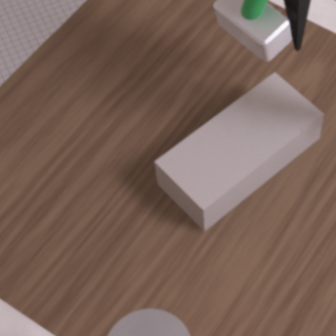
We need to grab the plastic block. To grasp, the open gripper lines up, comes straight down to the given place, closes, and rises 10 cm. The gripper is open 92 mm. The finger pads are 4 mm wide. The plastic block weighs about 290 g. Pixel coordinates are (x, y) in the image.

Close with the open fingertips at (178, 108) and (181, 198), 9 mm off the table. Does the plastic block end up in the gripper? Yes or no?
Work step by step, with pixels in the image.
Way in: a finger hits the plastic block at (182, 181).
Answer: No
